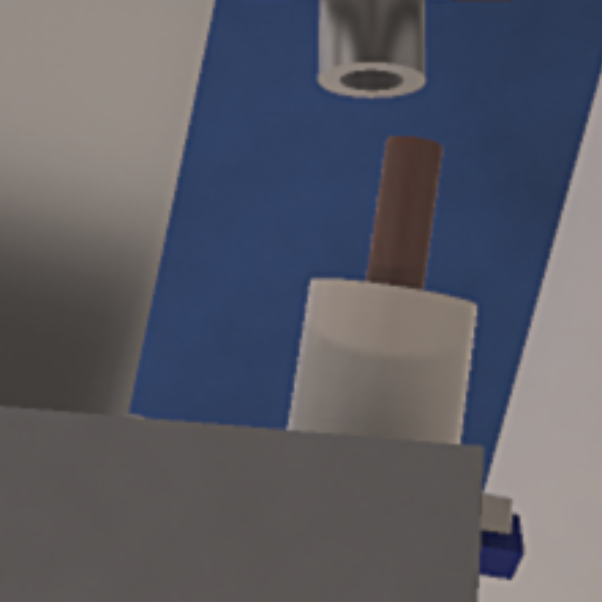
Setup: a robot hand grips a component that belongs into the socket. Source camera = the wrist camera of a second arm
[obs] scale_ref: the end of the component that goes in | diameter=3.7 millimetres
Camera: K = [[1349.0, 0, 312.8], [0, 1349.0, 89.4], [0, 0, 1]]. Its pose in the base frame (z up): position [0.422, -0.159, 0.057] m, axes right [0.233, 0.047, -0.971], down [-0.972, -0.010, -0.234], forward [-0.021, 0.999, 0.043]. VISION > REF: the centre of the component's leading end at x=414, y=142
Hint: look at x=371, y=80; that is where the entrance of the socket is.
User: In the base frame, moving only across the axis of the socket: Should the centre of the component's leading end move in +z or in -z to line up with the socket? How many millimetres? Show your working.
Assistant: Move right ≈ -2.8 mm, along [0.23, -0.01, -0.97]
Move away from the camera ≈ 0.0 mm, along [-0.32, 0.94, -0.09]
z: -2.8 × -0.97 + 0.0 × -0.09 = 2.7 mm
Final answer: 2.7 mm +z
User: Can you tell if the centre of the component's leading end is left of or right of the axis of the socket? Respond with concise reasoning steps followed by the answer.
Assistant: Leading end at x=414, y=142, socket at x=371, y=80
Gap along the axis ≈ 4.2 mm
Pushed straight in, it lands at x=414, y=80
Its miss has a component of 43.2 px right
Scale that way ≈ 15.29 px/mm
Offset = 43.2 / 15.29 = 2.8 mm
Final answer: Right
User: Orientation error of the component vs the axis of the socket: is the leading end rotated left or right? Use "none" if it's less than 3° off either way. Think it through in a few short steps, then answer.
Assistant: Leading end at x=414, y=142
10 mm back along its center line: x=393, y=296
If it were straight, that would be at x=414, y=296
The difference has a component of 21.7 px left
At about 16.05 px/mm, that's 21.7 / 16.05 = 1.4 mm
Its tail end leans asin(1.4 / 10) = 8° that way, so its leading end points right
Final answer: Right
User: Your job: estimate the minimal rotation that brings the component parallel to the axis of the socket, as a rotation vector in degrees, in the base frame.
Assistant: [1, -7, 5]
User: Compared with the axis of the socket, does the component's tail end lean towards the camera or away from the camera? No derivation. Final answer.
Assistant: Away
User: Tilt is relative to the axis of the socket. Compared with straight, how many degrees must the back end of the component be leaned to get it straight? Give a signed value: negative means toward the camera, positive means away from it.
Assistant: -5°
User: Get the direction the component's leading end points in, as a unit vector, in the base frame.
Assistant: [0.97, 0.24, 0.09]
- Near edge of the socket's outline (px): x=371, y=69
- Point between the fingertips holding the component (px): x=442, y=572
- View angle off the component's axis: 79°
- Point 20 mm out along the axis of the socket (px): x=368, y=391
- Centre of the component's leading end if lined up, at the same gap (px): x=371, y=141
